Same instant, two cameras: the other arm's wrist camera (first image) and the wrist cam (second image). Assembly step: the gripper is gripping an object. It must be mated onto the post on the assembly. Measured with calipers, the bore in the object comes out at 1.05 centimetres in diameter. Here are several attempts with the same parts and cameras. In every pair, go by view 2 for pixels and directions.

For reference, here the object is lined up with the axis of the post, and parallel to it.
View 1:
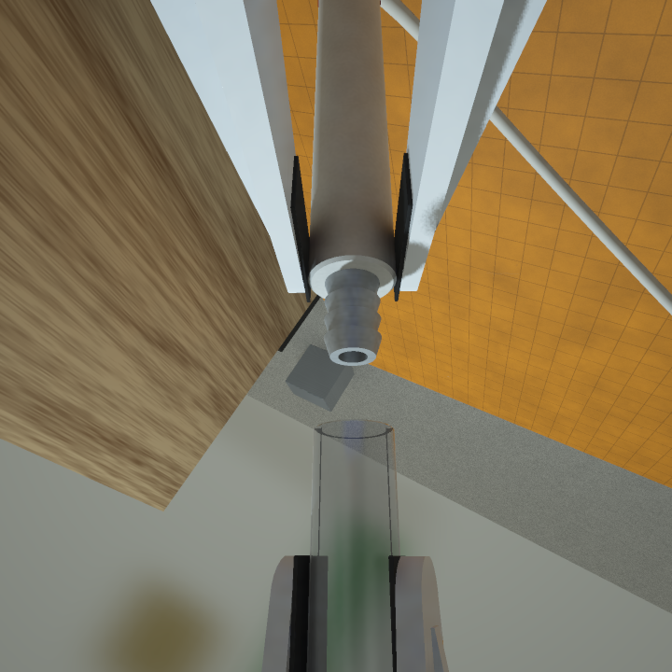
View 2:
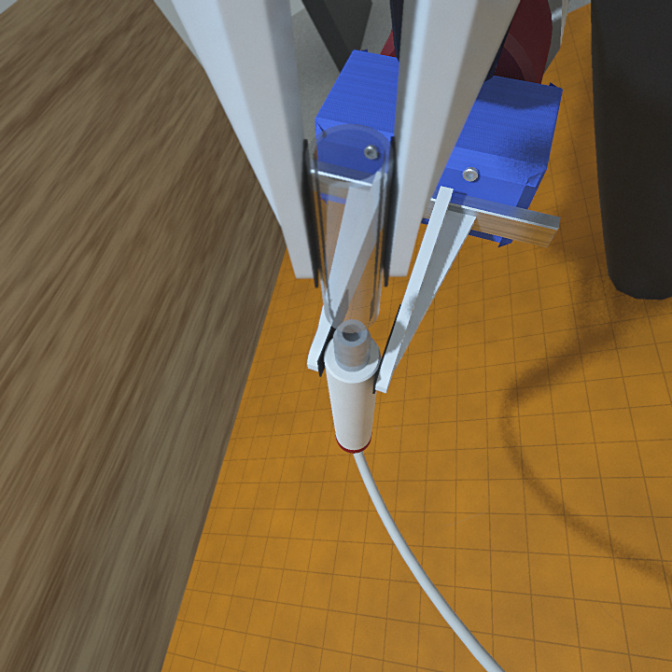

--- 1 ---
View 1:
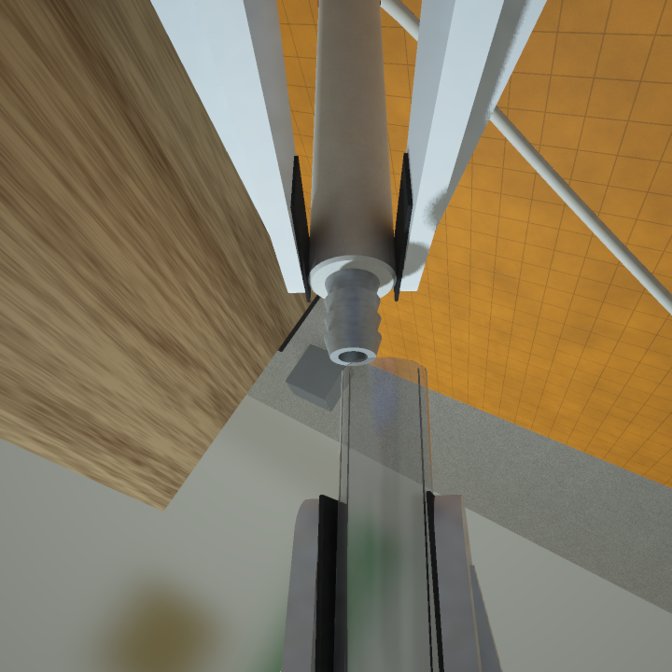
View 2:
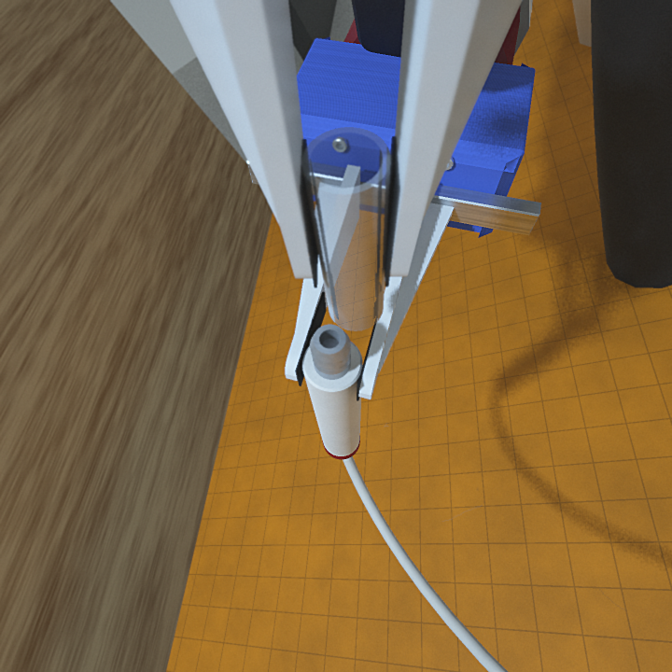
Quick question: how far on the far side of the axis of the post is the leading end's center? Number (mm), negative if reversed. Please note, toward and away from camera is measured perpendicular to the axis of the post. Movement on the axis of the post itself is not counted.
5.4
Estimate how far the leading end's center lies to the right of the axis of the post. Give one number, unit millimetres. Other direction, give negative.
6.7
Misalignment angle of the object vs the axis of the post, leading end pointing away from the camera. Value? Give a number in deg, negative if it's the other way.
1

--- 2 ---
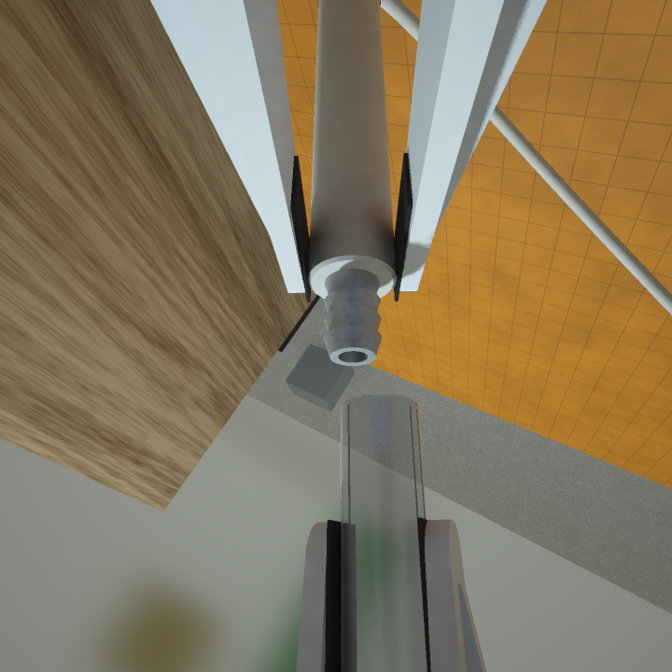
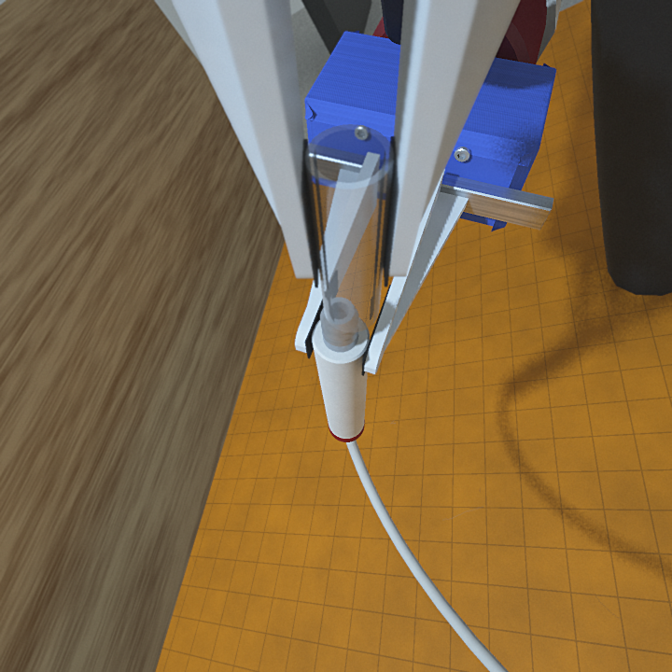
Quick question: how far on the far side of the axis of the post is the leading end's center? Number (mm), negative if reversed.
-4.0
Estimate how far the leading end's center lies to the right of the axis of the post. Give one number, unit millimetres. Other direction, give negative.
3.1
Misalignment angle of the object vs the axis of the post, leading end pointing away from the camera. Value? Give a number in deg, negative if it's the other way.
0

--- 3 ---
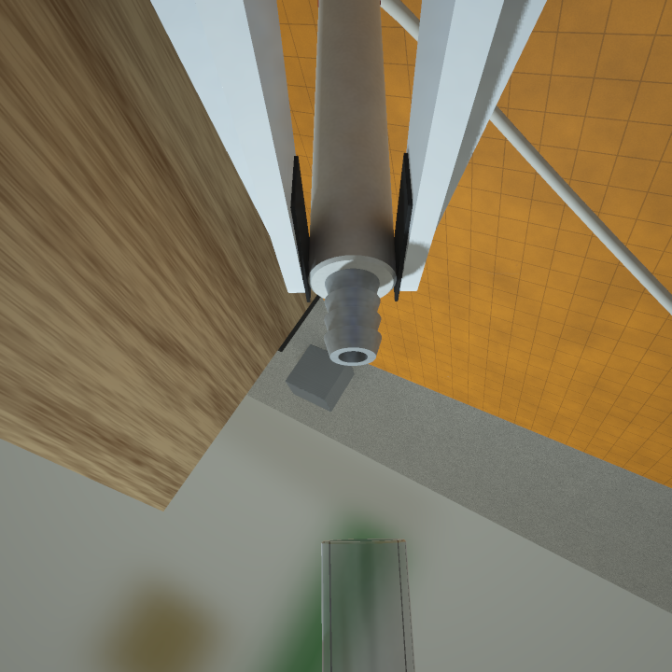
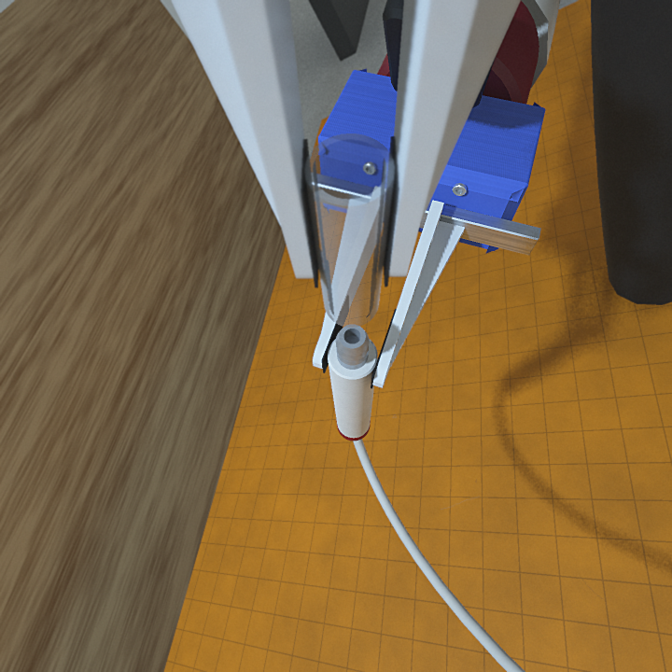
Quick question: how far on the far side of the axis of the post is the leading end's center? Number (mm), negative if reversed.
-4.3
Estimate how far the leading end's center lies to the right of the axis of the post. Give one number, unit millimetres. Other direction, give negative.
-0.1
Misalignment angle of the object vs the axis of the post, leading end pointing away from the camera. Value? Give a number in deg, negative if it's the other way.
4

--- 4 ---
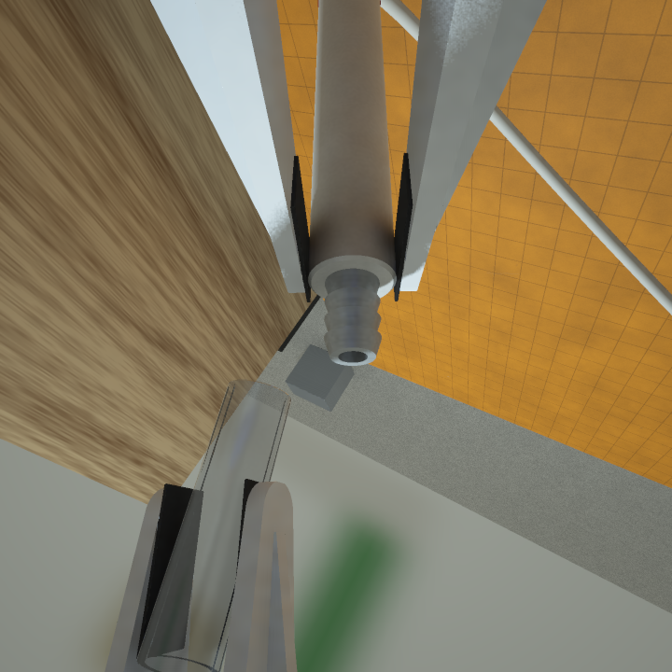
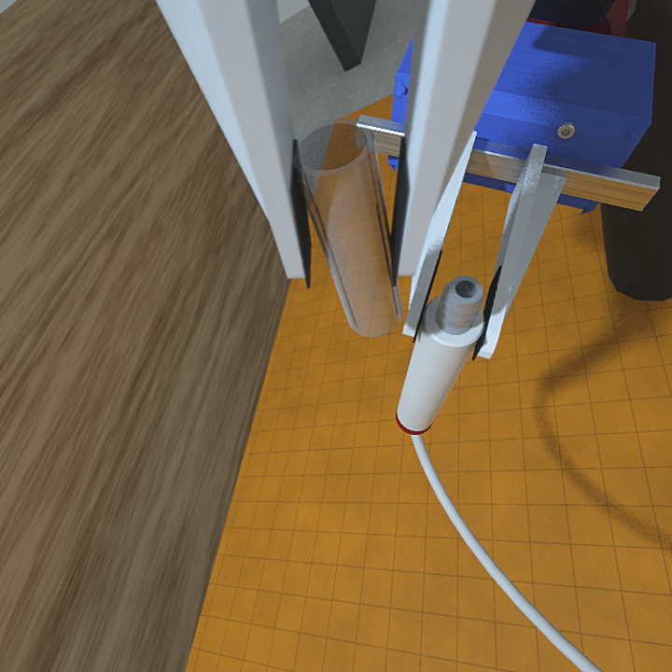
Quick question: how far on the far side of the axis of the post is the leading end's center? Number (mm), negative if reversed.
-13.0
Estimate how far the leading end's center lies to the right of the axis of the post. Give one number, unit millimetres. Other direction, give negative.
-19.0
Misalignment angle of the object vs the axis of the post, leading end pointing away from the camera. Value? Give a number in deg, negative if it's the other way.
-2
